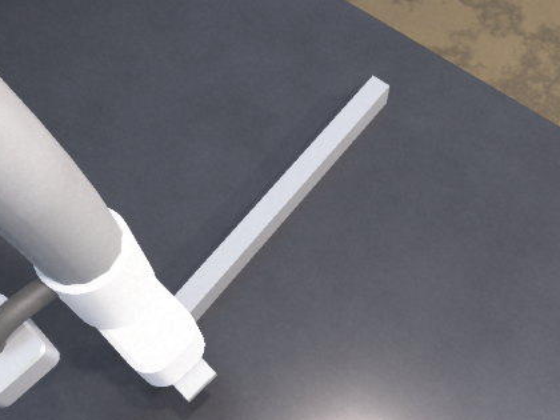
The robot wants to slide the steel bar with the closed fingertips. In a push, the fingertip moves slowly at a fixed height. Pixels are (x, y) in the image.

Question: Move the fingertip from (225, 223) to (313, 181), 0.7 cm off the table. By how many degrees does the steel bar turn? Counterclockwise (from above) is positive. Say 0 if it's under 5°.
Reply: 0
